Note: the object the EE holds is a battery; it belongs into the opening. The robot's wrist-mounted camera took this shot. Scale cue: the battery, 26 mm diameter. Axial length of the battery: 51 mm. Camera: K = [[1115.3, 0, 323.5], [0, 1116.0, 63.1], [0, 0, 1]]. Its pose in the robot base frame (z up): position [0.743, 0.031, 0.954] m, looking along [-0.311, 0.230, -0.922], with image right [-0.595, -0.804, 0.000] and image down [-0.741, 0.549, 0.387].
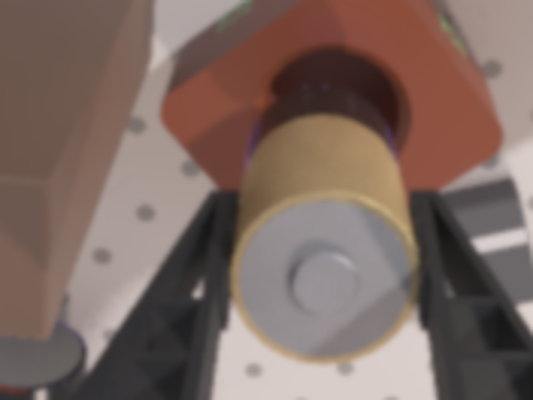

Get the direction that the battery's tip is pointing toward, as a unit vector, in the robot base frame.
[-0.09, 0.09, -0.99]
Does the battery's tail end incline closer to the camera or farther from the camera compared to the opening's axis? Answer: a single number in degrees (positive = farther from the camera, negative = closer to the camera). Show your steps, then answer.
If it were straight, the battery would be seen about 27° from end-on
It's seen about 20° from end-on
Its tail end leans 27 - 20 = 7° closer to the camera, so its tip points farther from the camera
Final answer: -7
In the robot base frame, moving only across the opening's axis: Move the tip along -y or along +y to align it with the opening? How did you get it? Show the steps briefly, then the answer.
Move right ≈ 1.9 mm, along [-0.59, -0.81, 0.00]
Move farther from the camera ≈ -1.3 mm, along [-0.81, 0.59, 0.00]
y: 1.9 × -0.81 + -1.3 × 0.59 = -2.3 mm
Final answer: -y
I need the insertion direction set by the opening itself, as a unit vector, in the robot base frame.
[0.00, 0.00, -1.00]
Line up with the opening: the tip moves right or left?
right
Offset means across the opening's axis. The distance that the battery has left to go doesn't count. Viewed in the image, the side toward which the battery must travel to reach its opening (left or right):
Right
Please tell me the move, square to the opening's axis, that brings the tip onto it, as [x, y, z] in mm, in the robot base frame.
[-0.1, -2.4, 0.0]
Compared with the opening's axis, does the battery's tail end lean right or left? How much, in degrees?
right, 1°
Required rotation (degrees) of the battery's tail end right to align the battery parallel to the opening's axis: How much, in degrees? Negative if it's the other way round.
-1
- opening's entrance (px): (331, 118)
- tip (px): (320, 154)
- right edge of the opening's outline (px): (401, 118)
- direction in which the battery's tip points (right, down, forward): [-0.02, -0.27, 0.96]
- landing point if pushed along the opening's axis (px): (320, 125)
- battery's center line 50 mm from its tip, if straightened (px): (319, 321)
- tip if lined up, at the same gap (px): (331, 147)
